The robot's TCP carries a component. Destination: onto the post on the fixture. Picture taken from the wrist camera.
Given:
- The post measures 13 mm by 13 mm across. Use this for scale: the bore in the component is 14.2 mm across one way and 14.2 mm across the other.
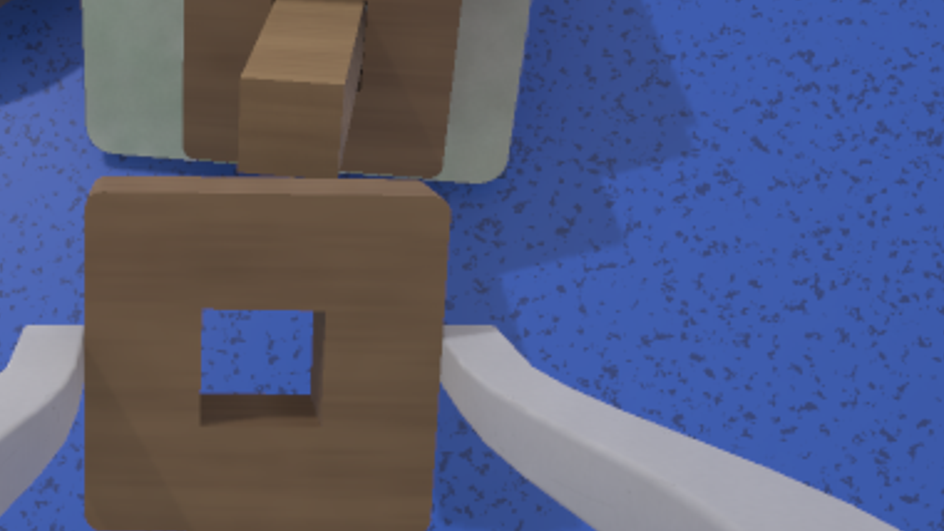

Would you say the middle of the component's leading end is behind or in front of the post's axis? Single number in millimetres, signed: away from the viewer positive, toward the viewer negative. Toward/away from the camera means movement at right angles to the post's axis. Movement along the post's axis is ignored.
22.1
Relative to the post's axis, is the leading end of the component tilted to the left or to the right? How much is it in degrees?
left, 7°
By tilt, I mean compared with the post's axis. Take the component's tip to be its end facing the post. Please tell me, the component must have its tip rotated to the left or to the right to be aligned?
To the right.
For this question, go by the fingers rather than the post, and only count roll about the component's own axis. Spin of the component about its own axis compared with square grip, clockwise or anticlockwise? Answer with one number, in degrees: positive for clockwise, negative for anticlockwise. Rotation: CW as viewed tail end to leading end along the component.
1
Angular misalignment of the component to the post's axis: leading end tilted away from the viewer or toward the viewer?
away
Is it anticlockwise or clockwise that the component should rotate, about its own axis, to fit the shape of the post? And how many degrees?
clockwise, 1°
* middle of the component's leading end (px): (255, 339)
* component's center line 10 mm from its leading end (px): (260, 363)
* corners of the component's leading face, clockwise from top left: (91, 174), (430, 179), (410, 495), (91, 490)
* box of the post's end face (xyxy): [237, 77, 344, 180]
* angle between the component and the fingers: 0°
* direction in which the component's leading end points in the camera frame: [0.01, -0.23, 0.97]
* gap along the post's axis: 15.4 mm
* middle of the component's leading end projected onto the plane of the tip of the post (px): (271, 282)
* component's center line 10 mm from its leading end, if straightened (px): (243, 383)
